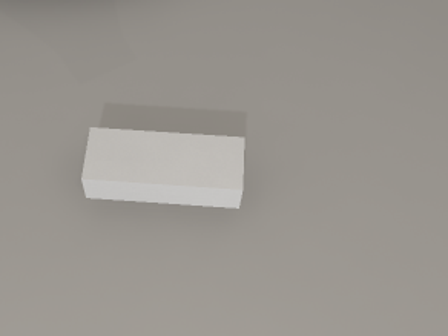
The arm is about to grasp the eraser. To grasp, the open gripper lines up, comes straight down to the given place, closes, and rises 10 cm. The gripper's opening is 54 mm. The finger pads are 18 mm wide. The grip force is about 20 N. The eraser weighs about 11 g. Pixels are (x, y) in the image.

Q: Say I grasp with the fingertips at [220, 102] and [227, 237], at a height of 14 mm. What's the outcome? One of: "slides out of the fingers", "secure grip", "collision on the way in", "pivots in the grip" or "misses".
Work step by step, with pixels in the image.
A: Way in: clear.
Between the pads: nothing. They close 2 mm short of it.
Answer: misses
